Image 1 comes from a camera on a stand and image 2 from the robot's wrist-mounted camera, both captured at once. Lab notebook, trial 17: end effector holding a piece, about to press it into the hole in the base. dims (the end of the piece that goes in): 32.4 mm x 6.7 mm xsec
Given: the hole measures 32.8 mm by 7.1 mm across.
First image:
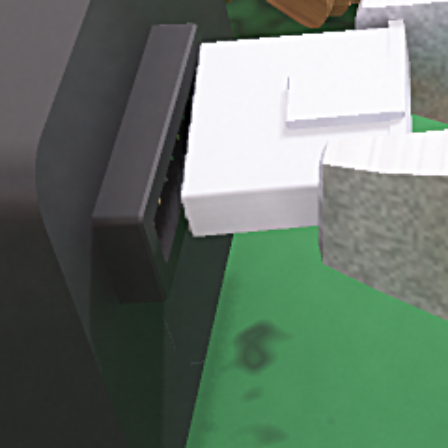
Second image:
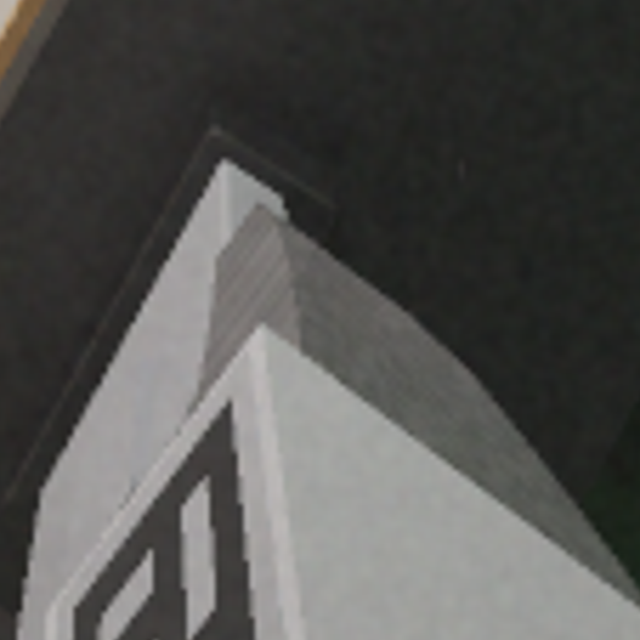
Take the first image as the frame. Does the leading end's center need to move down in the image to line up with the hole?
Yes
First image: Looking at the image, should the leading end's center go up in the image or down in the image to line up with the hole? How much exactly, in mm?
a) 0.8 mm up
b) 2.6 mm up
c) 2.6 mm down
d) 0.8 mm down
c
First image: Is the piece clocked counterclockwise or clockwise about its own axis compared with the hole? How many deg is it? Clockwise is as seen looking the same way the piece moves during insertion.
1° clockwise
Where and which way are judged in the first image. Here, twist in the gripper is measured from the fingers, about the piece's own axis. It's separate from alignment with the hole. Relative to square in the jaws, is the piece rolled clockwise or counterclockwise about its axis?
Counterclockwise
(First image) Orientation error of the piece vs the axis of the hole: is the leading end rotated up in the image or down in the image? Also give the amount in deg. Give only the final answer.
3° down
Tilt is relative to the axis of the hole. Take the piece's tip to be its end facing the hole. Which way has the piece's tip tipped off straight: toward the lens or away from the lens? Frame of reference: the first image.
Toward the lens, by 4°.
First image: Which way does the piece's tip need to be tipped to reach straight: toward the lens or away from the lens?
Away from the lens, by 4°.
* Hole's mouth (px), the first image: (183, 157)
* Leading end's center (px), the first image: (196, 136)
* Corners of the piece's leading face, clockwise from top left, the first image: (199, 41), (210, 83), (191, 239), (179, 197)
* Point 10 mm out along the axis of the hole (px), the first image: (260, 154)
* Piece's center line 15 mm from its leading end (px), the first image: (312, 126)
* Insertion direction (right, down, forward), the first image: [-1.00, 0.02, 0.05]
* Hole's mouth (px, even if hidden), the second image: (171, 363)
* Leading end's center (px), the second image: (164, 345)
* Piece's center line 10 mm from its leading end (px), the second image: (160, 420)
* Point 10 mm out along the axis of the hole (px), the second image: (162, 449)
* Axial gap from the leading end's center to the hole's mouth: 1.7 mm
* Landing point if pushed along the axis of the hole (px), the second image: (165, 332)
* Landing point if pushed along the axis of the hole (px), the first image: (183, 136)
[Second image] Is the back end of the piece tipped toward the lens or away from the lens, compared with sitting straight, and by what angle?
Toward the lens, 5°
